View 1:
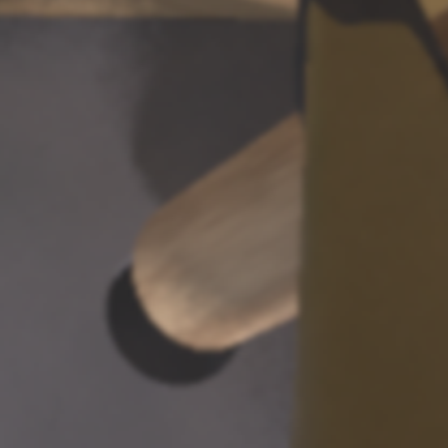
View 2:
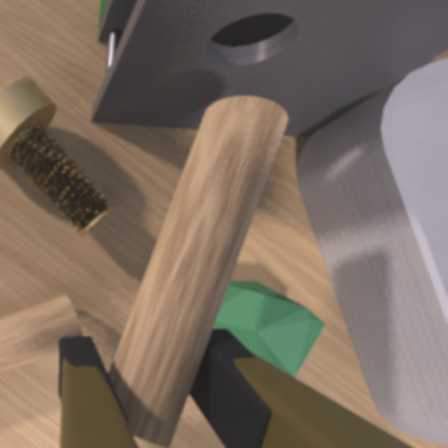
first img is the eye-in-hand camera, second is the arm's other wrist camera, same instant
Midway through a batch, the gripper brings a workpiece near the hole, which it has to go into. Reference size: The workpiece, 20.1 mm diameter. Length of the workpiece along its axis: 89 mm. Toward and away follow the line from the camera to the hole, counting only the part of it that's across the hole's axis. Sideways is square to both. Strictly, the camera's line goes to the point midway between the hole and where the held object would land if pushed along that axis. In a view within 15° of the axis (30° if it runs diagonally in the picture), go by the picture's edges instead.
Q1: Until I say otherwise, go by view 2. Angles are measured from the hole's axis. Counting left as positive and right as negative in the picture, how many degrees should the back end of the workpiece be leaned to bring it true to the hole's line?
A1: -13°

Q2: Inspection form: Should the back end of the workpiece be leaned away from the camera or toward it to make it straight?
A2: The back end should be leaned 8° away from the camera.
